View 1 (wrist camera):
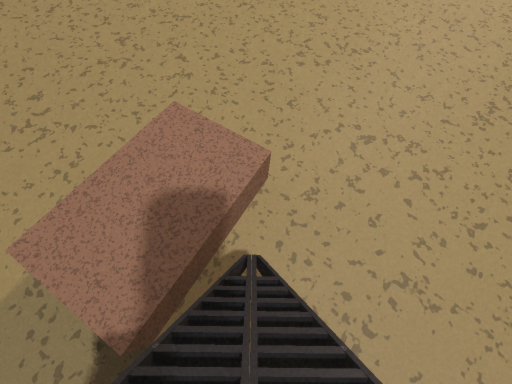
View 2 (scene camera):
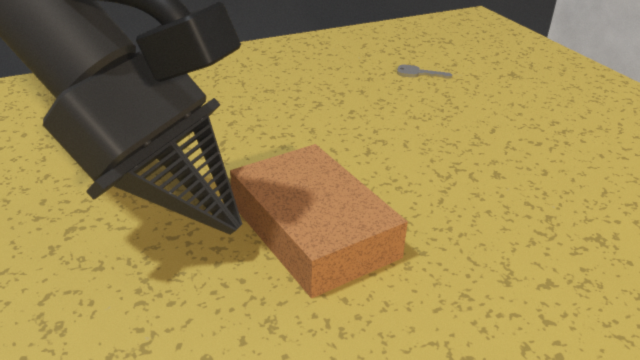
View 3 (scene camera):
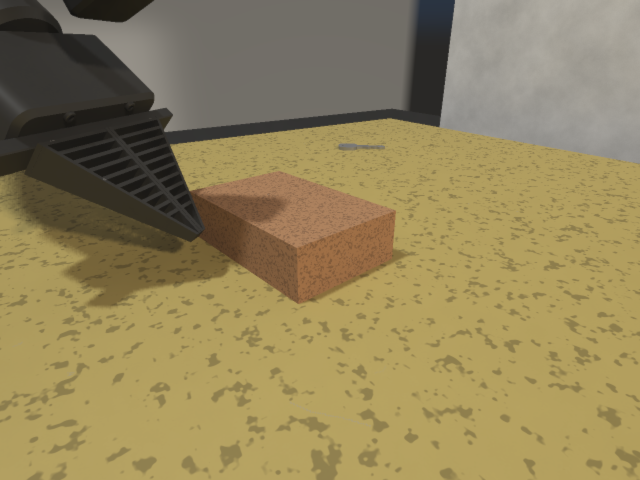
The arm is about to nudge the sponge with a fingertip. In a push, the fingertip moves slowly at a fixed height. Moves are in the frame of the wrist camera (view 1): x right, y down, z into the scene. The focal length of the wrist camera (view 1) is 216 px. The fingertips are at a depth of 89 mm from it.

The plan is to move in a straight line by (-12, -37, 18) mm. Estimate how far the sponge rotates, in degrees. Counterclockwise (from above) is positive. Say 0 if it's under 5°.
17

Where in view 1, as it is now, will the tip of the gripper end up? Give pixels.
(228, 174)

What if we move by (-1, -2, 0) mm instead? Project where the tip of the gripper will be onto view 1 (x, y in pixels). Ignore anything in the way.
(248, 256)

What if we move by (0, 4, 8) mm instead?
(252, 263)

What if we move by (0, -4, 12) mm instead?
(252, 244)

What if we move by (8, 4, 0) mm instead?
(271, 269)

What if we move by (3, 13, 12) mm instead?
(258, 279)

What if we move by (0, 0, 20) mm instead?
(252, 248)
